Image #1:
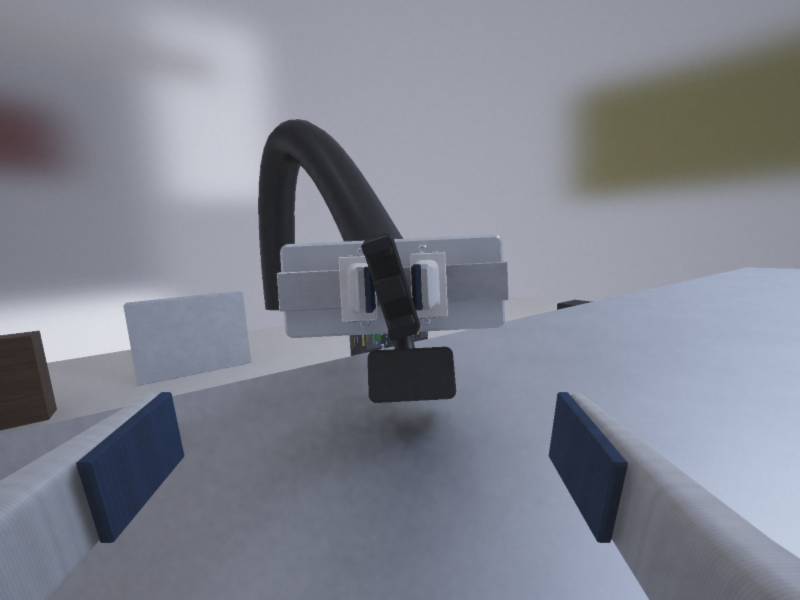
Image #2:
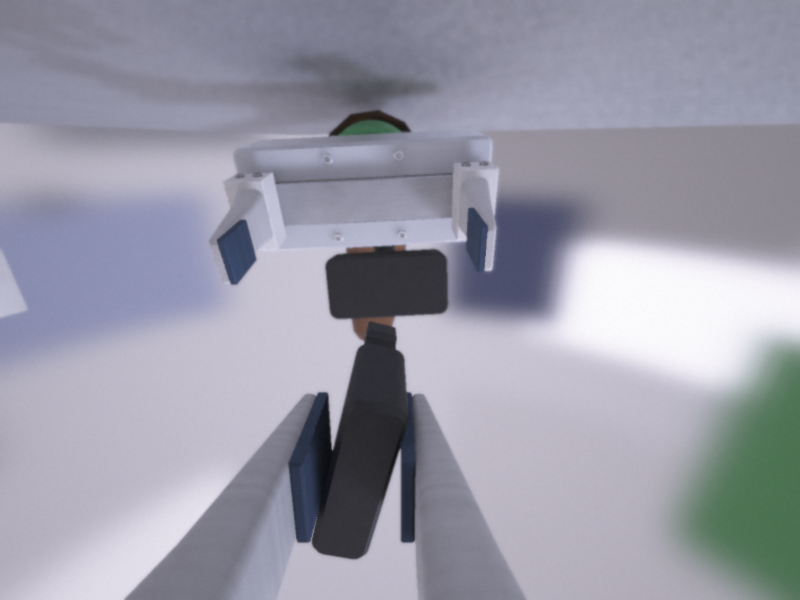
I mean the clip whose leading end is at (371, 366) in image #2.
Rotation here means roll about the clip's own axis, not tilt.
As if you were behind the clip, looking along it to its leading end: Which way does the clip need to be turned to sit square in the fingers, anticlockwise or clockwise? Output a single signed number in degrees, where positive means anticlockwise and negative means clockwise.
14
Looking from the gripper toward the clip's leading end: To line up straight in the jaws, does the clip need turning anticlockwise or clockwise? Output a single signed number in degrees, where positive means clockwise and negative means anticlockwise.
-14
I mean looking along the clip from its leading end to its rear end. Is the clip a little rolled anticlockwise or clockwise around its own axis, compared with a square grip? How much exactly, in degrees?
Anticlockwise, 14°
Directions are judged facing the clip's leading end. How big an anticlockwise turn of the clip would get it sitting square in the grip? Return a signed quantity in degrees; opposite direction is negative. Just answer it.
-14
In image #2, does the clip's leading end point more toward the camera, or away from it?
Away
